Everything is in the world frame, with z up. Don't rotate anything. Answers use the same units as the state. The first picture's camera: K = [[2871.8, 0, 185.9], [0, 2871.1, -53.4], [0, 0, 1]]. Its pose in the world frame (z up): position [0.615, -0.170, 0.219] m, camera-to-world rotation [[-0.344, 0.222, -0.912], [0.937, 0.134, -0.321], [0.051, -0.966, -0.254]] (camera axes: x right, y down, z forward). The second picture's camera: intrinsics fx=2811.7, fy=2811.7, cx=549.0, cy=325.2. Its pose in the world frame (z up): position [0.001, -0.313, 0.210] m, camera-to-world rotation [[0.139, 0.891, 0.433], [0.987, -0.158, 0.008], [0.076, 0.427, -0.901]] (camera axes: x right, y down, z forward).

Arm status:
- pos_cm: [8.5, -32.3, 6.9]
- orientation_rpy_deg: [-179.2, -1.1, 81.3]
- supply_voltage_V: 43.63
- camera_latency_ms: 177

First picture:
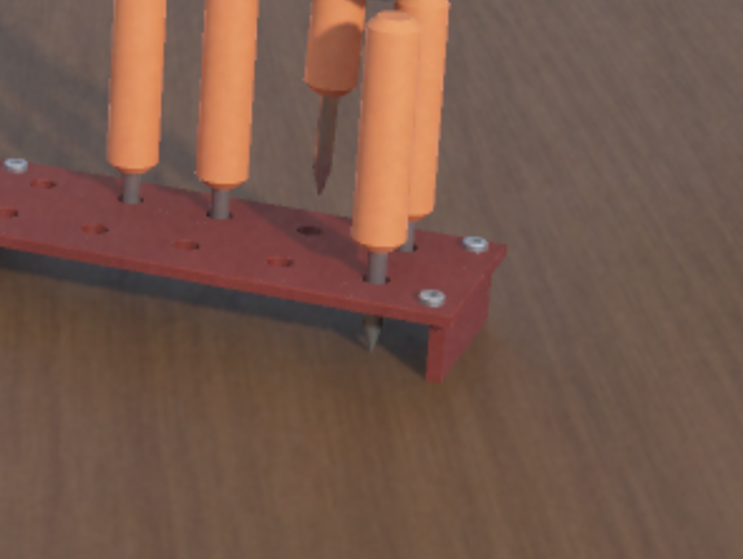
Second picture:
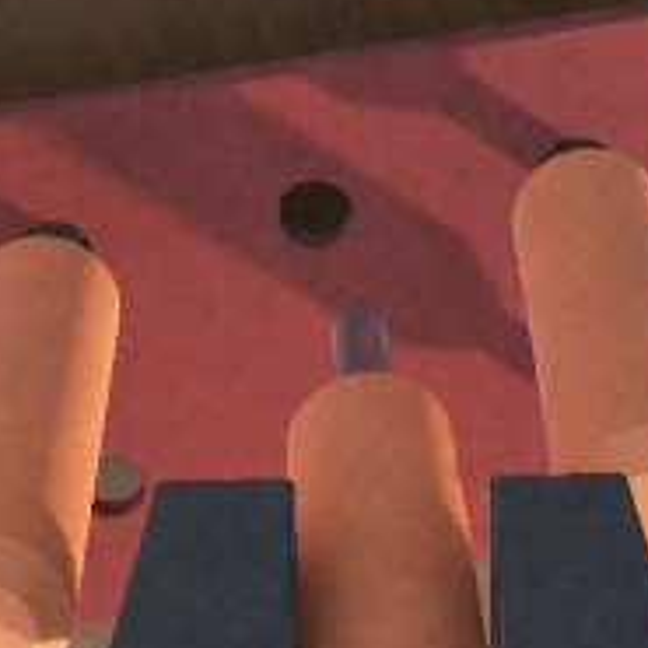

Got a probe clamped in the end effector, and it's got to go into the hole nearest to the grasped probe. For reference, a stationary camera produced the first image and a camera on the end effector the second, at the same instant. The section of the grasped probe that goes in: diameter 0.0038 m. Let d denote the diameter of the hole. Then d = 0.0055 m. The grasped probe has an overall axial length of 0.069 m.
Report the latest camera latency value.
177 ms
